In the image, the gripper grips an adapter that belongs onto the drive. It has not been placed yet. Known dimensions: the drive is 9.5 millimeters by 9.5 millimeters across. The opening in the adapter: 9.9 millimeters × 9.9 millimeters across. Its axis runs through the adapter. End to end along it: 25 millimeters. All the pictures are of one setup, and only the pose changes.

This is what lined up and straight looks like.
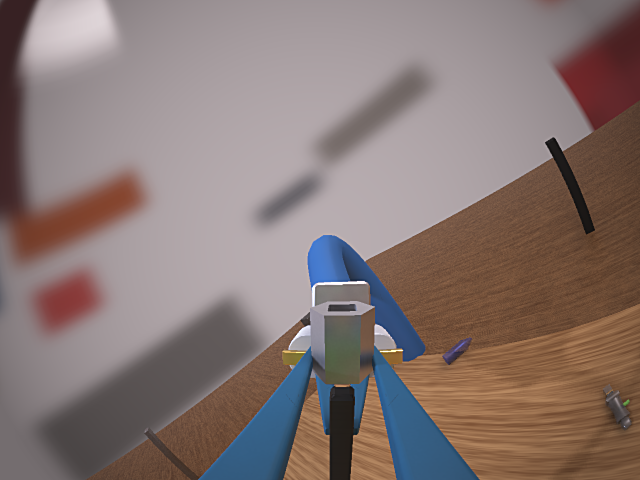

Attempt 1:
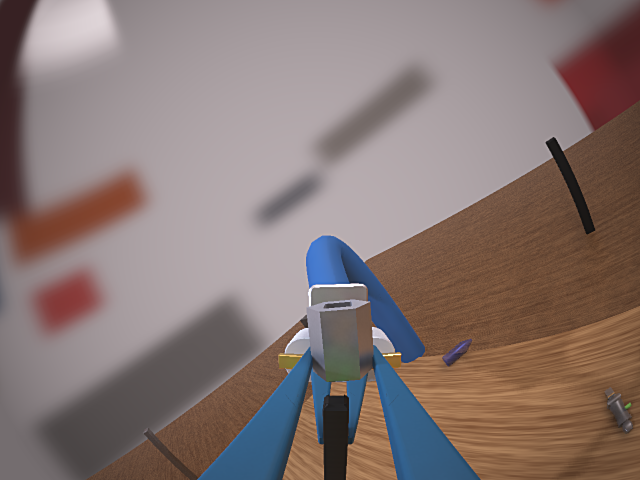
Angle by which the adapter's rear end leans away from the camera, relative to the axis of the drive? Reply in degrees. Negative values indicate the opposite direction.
4
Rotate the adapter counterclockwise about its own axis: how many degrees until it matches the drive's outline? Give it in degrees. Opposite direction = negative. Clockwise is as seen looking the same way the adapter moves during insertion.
0
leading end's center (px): x=343, y=370
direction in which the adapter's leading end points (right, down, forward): [0.09, 0.99, -0.08]

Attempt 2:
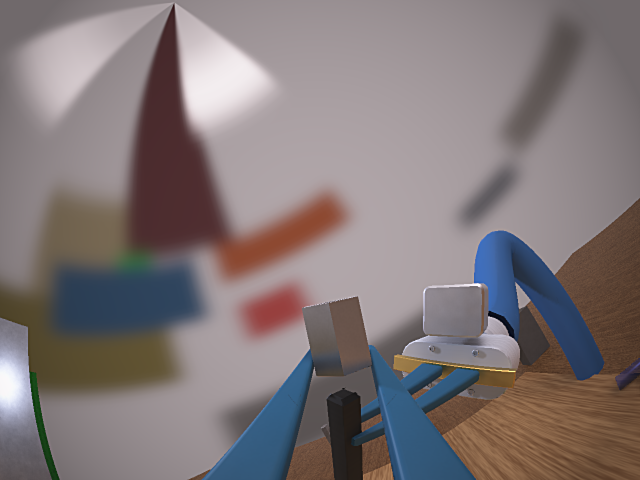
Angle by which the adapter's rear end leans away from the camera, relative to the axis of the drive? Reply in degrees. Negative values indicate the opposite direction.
8
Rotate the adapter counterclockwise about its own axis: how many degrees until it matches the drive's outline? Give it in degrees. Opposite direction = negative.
-16
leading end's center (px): x=344, y=367
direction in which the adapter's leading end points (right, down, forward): [0.20, 0.96, -0.21]

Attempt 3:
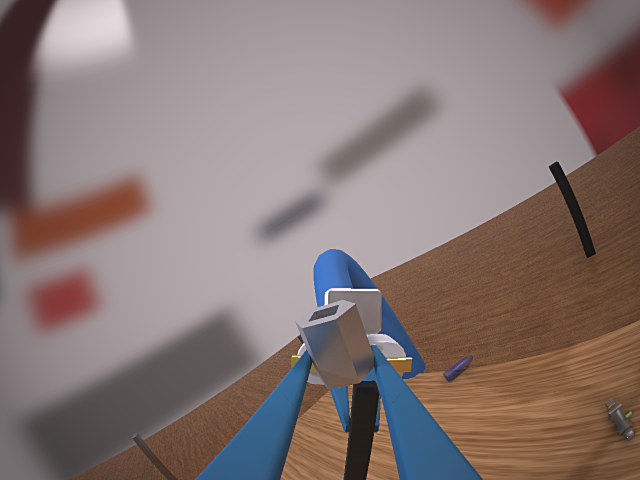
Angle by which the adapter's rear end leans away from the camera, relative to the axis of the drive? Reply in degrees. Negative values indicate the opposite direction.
-9
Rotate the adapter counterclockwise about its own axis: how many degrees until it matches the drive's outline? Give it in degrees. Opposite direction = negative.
8
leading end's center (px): x=347, y=371
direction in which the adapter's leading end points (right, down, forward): [0.35, 0.94, 0.02]

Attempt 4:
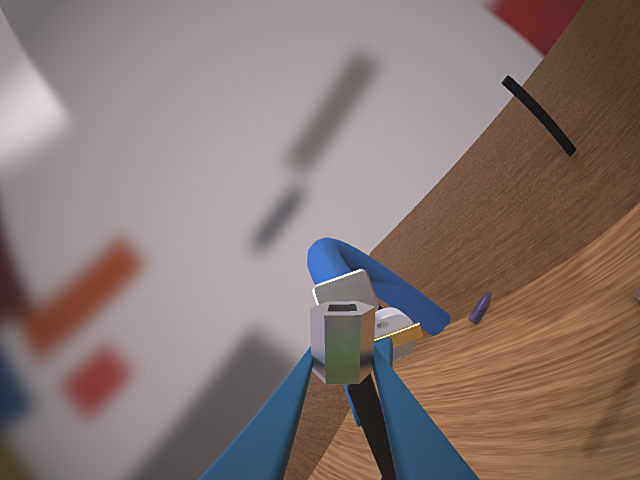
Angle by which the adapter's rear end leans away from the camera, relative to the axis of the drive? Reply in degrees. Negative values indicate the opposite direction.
-3
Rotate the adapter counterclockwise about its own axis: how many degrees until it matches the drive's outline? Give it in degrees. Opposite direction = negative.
0
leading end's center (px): x=342, y=371
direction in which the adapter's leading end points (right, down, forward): [0.03, 1.00, 0.00]

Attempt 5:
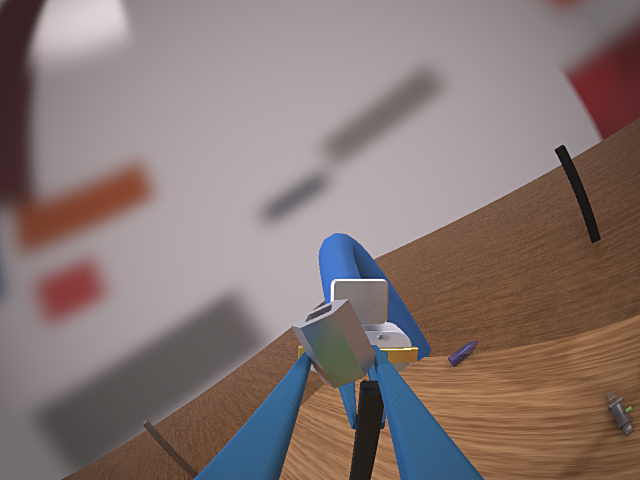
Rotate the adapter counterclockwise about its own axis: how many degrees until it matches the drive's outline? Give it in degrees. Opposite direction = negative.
-1
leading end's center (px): x=349, y=370
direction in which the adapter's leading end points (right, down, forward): [0.45, 0.89, -0.05]

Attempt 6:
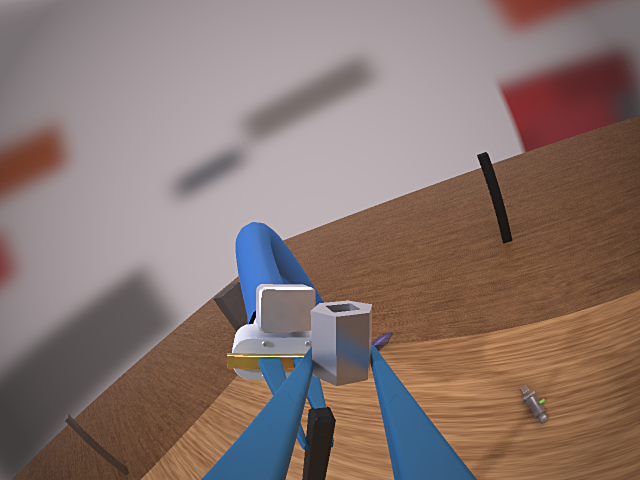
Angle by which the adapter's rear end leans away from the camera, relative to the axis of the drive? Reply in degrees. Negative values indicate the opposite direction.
3
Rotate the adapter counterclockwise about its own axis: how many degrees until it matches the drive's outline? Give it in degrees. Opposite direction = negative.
0
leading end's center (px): x=342, y=371
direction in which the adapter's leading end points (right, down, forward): [0.03, 1.00, 0.00]

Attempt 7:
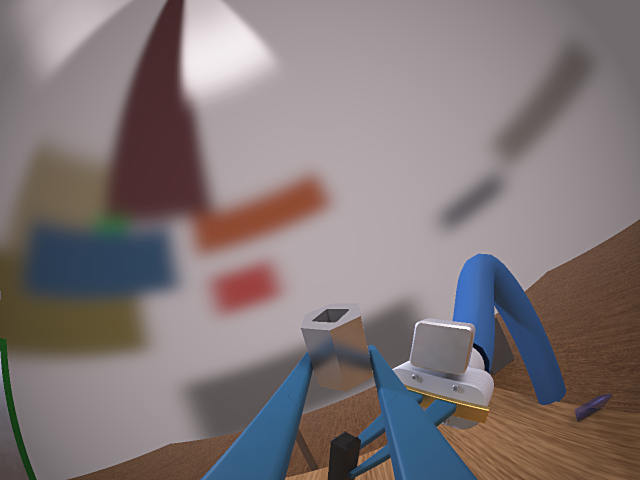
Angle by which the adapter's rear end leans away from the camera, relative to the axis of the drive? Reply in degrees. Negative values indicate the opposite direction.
-9
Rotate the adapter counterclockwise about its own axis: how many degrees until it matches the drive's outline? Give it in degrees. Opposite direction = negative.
-11
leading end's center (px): x=345, y=373
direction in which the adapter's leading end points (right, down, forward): [0.24, 0.96, 0.11]
